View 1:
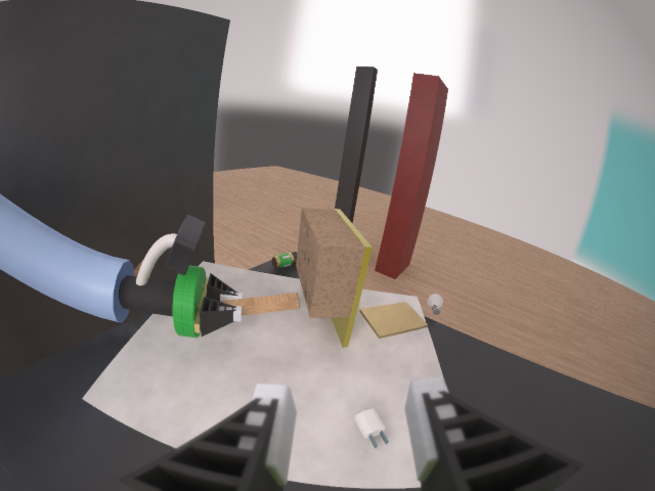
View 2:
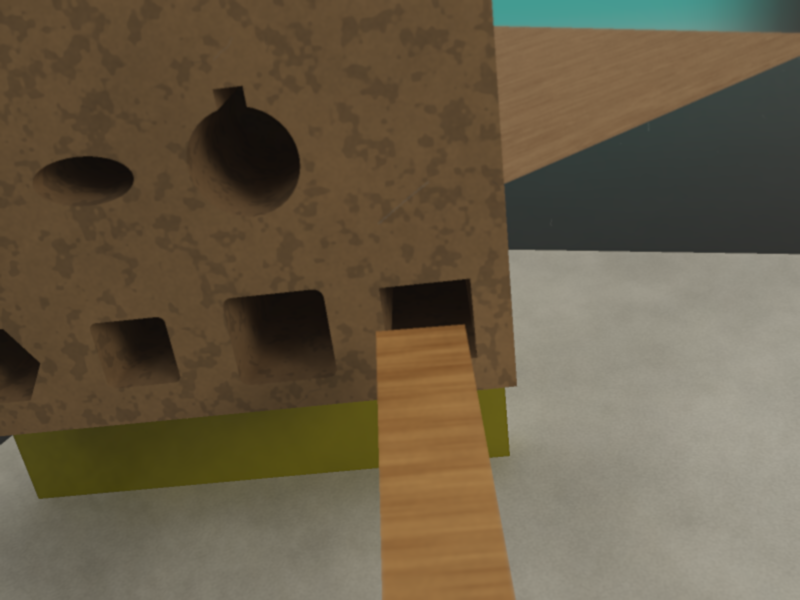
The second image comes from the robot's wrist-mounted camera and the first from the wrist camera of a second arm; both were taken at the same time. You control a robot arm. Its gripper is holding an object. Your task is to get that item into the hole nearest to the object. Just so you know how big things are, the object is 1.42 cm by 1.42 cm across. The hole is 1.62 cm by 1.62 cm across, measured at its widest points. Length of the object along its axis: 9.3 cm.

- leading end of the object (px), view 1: (298, 300)
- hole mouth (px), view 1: (309, 301)
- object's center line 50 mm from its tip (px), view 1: (257, 305)
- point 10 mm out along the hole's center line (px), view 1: (301, 301)
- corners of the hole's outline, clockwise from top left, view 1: (308, 291), (311, 299), (309, 310), (307, 302)
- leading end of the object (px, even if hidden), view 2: (422, 360)
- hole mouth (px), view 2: (429, 323)
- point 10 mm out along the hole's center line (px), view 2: (430, 351)
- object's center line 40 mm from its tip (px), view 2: (442, 557)
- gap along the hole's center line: 12.8 mm
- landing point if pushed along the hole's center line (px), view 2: (421, 323)
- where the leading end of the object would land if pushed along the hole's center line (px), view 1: (308, 300)
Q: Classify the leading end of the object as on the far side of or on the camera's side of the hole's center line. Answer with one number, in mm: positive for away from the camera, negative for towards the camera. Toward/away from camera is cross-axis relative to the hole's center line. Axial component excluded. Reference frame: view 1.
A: 1.1
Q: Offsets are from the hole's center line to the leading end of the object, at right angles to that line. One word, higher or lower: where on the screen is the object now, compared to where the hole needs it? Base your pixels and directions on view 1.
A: higher
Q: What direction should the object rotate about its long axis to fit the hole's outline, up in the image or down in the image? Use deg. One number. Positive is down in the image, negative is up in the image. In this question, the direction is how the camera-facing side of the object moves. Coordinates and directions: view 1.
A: -3
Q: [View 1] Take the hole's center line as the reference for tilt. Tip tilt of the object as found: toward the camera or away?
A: As found, the tip is tilted 3° toward the camera.
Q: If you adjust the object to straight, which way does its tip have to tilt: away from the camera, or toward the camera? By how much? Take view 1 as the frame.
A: Away from the camera, 3 degrees
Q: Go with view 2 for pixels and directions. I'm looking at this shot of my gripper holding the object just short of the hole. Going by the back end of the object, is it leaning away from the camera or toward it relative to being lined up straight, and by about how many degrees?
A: Away from the camera, 7°
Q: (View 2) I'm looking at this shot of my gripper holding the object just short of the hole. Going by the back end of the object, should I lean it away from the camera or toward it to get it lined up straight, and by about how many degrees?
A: Toward the camera, 7°
